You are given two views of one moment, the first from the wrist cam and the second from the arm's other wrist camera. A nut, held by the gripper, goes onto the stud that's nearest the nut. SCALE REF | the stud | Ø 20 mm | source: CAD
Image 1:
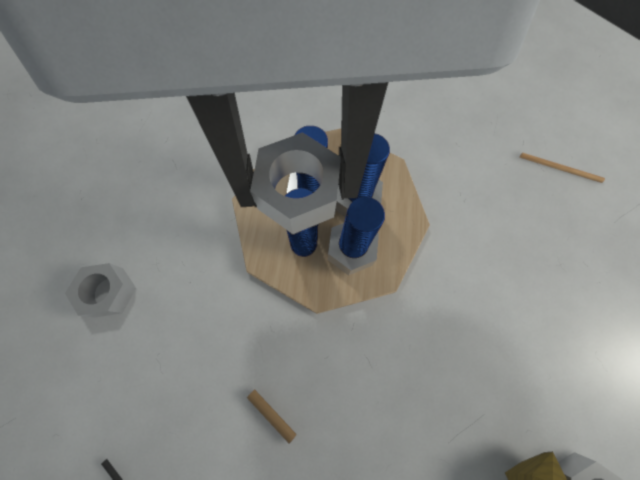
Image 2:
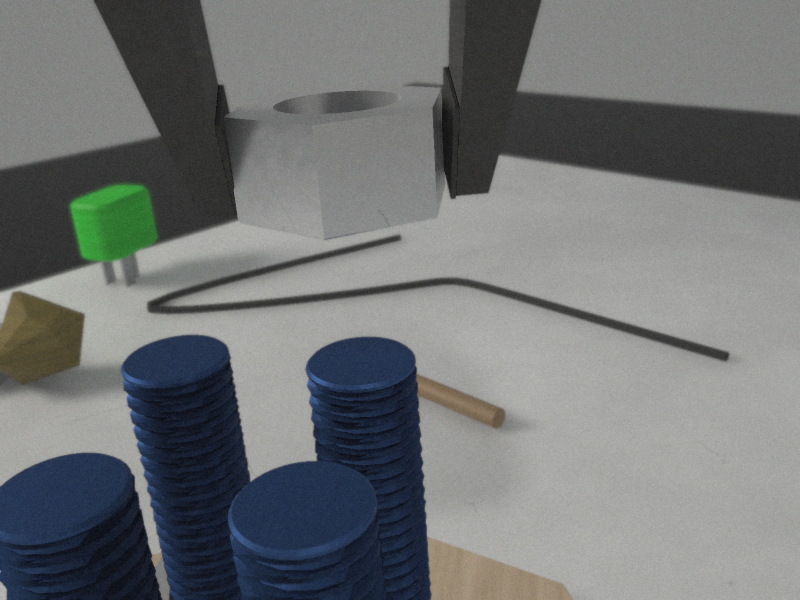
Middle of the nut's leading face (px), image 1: (298, 193)
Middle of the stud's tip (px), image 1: (299, 204)
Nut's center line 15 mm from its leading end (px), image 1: (296, 176)
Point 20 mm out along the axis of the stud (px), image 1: (298, 186)
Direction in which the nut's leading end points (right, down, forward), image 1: [-0.02, 0.31, 0.95]
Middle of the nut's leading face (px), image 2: (346, 203)
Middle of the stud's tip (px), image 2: (360, 359)
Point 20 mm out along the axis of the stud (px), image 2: (350, 251)
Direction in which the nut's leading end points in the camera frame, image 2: [0.07, 0.92, 0.40]
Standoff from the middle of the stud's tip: 26 mm
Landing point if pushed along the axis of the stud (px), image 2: (359, 342)
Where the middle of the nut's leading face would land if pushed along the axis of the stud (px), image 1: (300, 216)
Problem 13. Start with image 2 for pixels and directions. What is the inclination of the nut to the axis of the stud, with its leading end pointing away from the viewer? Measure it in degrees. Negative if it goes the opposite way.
0
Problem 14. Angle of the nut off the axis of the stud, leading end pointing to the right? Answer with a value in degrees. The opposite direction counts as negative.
0
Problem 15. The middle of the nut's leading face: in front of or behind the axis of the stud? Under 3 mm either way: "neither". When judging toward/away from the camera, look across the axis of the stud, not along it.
Behind
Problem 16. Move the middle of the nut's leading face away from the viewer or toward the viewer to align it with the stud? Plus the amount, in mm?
Toward, 6 mm
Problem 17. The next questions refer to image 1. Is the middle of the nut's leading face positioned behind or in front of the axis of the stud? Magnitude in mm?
In front, 6 mm
